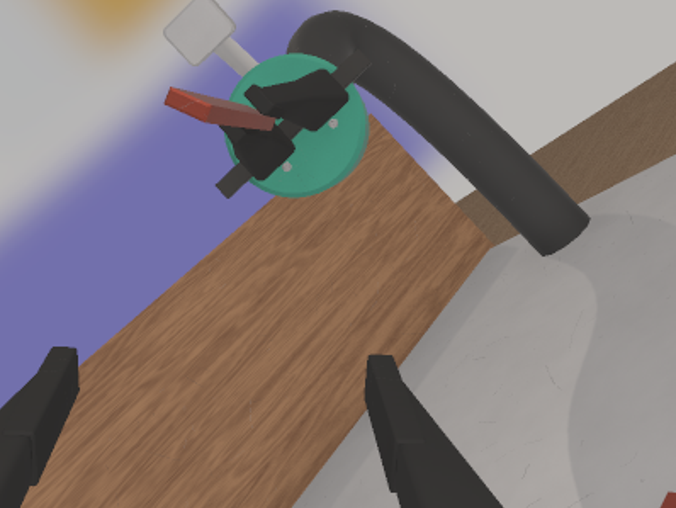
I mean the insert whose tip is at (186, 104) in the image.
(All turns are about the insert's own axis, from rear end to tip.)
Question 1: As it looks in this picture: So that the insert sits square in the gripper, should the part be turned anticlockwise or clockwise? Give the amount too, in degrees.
23 degrees clockwise

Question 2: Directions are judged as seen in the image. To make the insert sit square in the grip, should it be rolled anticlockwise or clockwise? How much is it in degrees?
23 degrees clockwise

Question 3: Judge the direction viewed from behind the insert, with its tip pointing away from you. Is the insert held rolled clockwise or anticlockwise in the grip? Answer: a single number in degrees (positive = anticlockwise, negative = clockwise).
-23

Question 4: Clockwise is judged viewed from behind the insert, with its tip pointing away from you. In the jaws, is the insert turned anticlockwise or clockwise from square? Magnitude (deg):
23 degrees clockwise
